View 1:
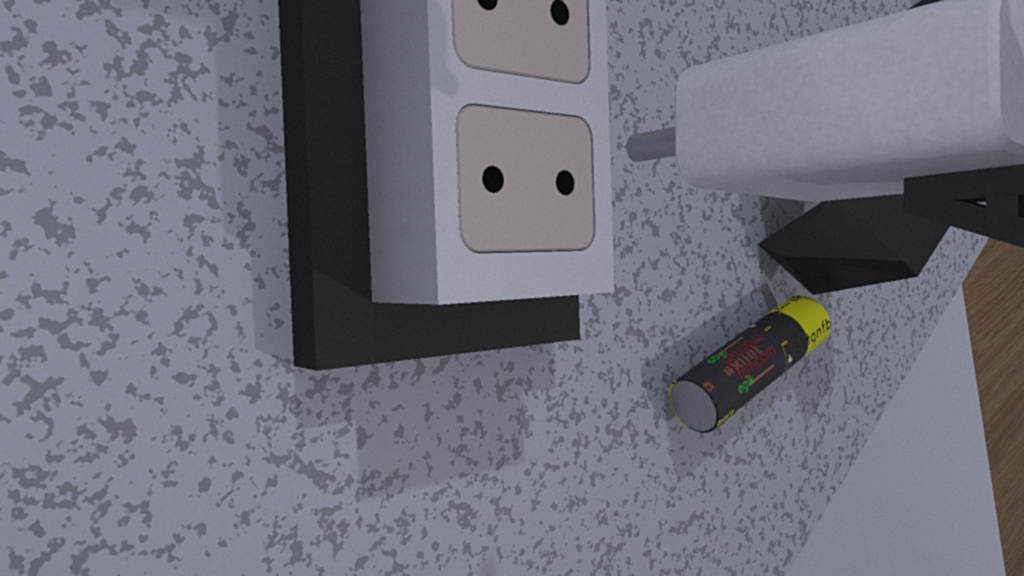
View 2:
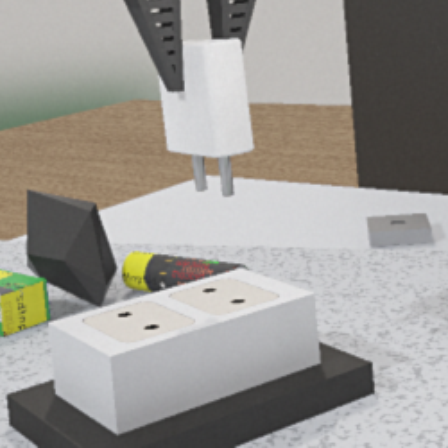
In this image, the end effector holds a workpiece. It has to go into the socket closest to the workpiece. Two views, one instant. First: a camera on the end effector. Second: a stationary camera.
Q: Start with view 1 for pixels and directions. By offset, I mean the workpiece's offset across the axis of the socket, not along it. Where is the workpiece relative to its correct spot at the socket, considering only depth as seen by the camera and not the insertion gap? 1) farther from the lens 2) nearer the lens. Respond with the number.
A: 2
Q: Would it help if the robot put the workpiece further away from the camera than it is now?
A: Yes
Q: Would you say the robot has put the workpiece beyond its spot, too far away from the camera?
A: No
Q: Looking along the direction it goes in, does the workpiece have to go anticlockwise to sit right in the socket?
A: Yes
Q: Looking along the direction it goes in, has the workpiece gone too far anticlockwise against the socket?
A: No
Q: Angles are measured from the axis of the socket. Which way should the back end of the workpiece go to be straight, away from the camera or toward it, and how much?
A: Toward the camera, 3 degrees.
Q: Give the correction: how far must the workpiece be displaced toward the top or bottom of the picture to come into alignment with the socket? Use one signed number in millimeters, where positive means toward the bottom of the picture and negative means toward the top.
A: +1 mm
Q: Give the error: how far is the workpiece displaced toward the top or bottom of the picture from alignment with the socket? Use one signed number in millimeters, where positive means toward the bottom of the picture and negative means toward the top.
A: -1 mm
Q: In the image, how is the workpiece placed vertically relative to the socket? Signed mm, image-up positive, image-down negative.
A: +1 mm
